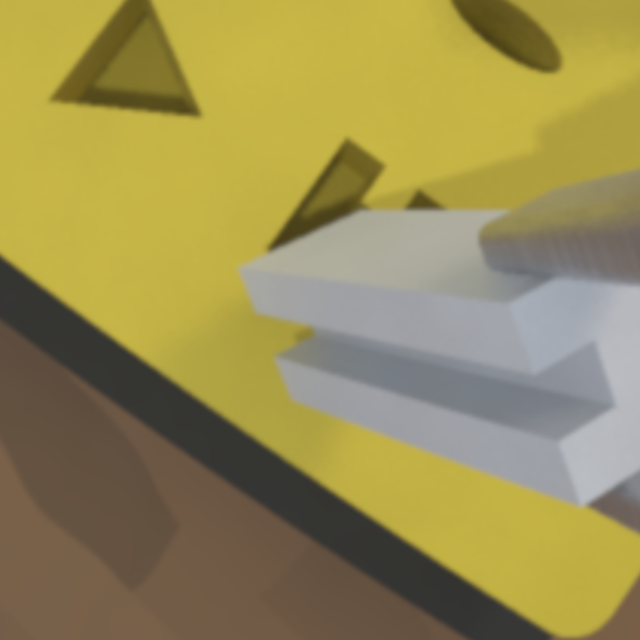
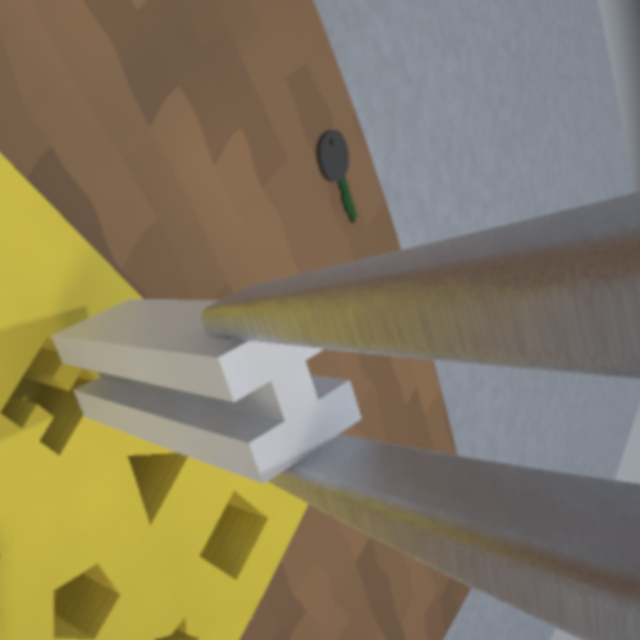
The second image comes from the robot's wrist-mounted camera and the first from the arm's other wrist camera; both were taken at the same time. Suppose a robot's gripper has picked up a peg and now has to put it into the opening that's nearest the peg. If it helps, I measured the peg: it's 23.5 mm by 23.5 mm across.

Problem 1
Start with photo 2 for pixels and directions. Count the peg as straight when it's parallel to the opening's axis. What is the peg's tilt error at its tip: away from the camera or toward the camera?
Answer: The tip is off by 17° away from the camera.
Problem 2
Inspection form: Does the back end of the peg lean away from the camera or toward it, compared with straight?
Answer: The back end leans 17° toward the camera.
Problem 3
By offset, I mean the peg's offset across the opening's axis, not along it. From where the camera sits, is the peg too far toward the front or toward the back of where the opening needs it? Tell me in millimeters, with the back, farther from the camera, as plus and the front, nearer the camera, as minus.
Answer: +4.4 mm
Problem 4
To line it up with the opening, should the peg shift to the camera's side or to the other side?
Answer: the camera's side
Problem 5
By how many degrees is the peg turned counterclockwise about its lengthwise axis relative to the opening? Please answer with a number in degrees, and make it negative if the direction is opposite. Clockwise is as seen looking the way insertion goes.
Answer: -31
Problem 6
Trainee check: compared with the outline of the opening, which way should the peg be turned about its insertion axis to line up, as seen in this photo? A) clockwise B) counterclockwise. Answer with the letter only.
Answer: B
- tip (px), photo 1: (327, 304)
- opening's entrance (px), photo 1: (363, 233)
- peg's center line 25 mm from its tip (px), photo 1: (395, 316)
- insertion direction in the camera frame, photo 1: [-0.15, 0.11, 0.98]
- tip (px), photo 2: (106, 357)
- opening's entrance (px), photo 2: (53, 397)
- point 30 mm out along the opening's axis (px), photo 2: (125, 419)
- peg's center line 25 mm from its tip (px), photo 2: (148, 365)
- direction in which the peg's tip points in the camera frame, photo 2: [-0.42, 0.03, 0.91]
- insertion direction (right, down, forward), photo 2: [-0.65, -0.05, 0.75]
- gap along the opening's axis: 12.4 mm
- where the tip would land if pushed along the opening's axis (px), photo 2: (78, 351)
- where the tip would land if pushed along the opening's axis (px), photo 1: (318, 304)
